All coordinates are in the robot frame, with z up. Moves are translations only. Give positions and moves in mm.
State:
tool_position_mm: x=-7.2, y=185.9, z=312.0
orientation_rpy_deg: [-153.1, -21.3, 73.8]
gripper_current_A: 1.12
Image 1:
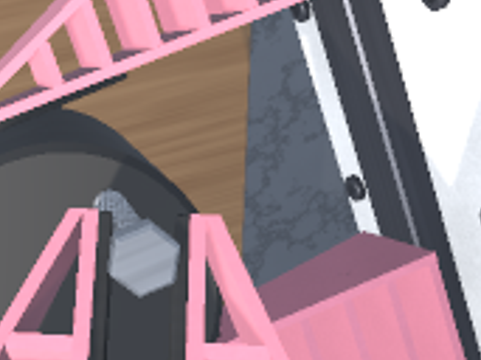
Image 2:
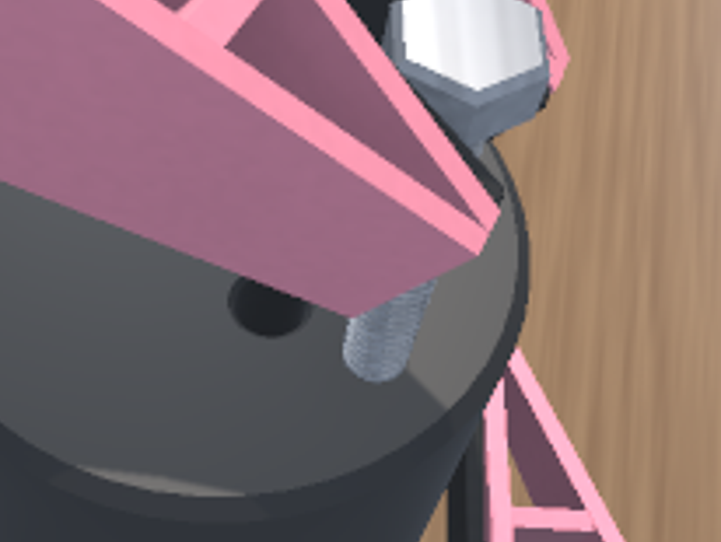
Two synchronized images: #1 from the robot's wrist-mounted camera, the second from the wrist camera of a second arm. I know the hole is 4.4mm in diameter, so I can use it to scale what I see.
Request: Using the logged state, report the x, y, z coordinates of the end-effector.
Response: x=-7.2, y=185.9, z=312.0
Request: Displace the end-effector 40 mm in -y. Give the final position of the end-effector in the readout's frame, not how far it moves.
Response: x=-7.2, y=145.9, z=312.0
